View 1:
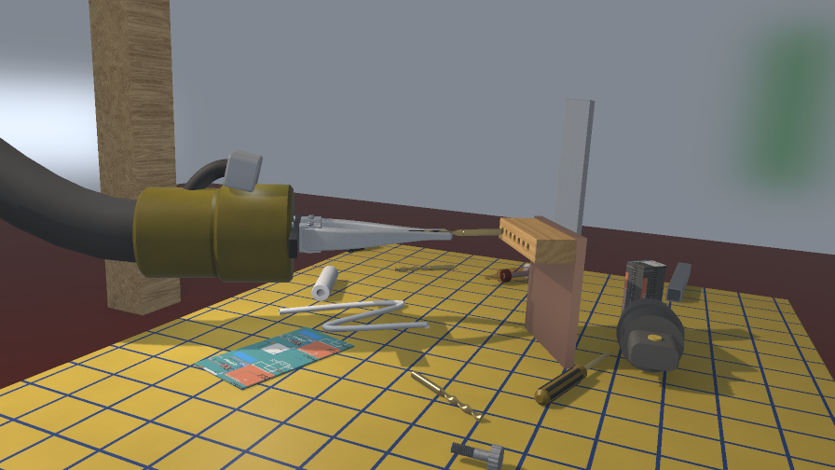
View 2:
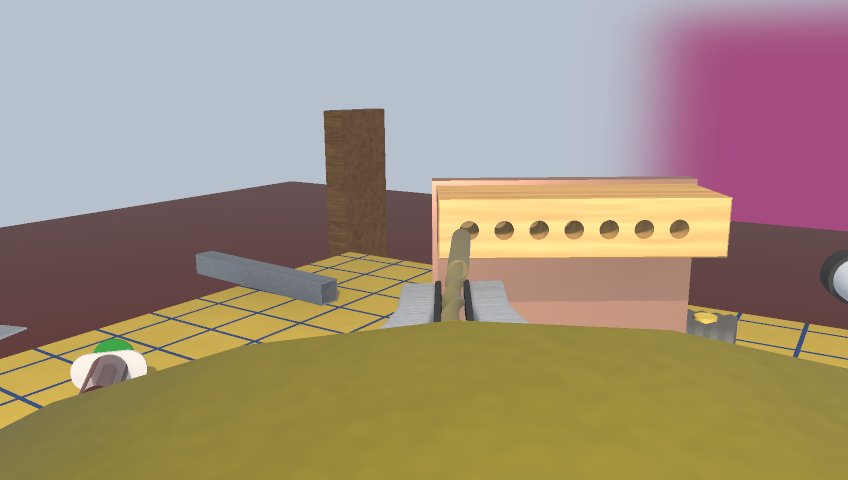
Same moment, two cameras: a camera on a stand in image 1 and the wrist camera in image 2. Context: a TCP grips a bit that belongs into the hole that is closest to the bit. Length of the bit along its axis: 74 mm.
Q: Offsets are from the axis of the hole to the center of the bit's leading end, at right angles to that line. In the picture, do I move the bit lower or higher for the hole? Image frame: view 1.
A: Move it higher in the picture.
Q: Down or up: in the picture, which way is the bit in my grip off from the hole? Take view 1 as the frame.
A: down
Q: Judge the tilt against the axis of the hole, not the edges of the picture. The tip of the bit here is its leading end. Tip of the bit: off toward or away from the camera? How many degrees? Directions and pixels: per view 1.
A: Toward, 5°
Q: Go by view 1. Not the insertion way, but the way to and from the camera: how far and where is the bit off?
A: 2.6 mm too far from the camera
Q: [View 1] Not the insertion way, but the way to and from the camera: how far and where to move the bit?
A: 2.6 mm closer to the camera
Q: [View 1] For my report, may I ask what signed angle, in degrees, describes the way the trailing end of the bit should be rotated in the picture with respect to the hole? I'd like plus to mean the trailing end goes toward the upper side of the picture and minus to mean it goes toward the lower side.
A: +2°
